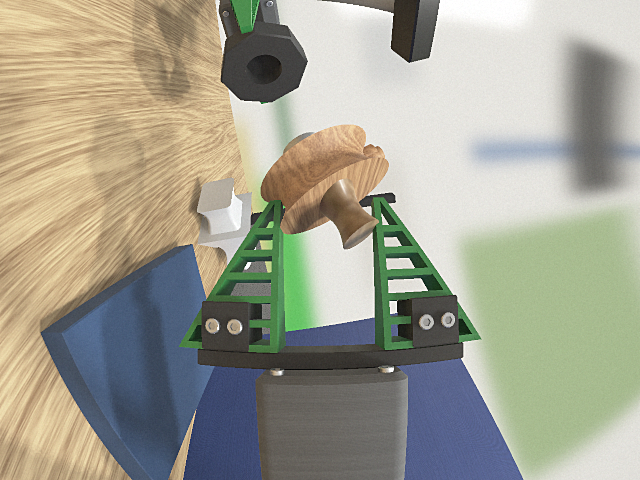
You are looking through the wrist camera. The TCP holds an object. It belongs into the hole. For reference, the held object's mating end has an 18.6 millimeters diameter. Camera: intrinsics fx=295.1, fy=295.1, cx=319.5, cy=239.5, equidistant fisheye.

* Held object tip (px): (301, 146)
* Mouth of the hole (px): (263, 69)
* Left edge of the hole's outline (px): (246, 73)
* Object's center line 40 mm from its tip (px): (352, 223)
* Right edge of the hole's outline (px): (281, 66)
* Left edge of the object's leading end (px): (282, 156)
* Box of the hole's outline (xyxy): [245, 54, 282, 84]
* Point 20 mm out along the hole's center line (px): (266, 88)
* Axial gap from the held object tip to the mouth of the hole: 68.5 mm
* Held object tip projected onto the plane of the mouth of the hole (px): (282, 65)

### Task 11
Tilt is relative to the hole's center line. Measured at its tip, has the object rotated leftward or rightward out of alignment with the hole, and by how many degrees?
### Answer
Leftward, 18.9°

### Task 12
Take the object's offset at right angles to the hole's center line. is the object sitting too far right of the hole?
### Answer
yes

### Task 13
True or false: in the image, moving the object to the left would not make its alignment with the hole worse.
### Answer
True

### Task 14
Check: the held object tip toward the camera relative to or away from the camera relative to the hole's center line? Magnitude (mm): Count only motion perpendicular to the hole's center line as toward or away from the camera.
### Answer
Toward, 1.0 mm

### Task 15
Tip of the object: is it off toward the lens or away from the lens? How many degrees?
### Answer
Toward the lens, 10.6°

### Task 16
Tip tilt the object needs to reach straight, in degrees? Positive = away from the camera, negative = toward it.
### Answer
+10.6°
